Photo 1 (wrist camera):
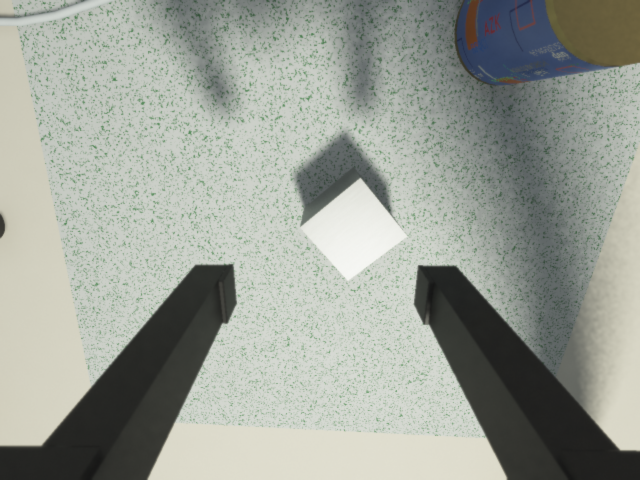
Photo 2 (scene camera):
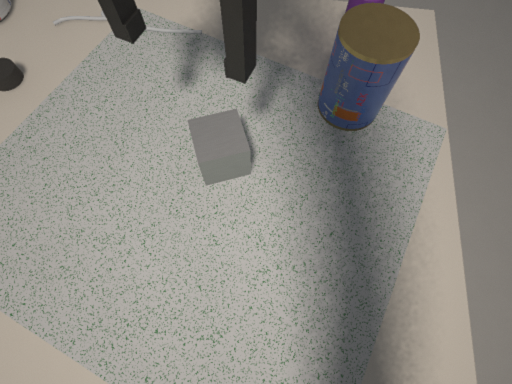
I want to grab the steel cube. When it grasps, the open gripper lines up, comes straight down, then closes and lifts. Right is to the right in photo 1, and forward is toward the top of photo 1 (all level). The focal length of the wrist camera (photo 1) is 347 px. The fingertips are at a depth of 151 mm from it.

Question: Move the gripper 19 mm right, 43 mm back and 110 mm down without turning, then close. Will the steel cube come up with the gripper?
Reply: No
